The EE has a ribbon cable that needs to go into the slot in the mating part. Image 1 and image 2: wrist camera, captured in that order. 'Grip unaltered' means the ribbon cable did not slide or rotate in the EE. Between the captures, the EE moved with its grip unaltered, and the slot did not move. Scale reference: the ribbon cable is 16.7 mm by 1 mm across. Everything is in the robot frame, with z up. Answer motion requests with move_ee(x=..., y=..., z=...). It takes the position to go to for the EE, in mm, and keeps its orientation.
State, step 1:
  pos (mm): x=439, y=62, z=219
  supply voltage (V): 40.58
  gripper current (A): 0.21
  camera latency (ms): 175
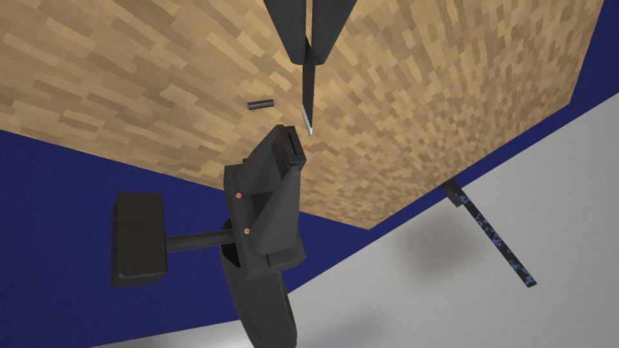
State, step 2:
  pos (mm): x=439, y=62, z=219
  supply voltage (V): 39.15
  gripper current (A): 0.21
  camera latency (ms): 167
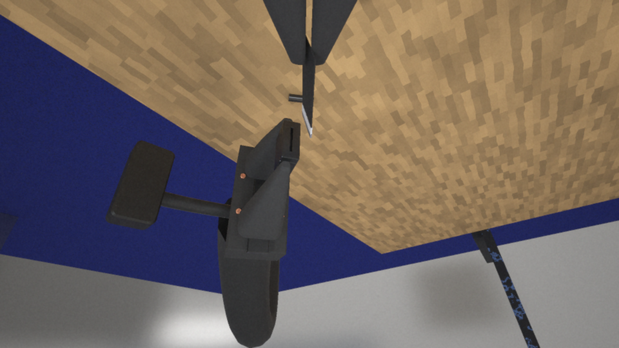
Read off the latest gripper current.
0.21 A
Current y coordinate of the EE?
62
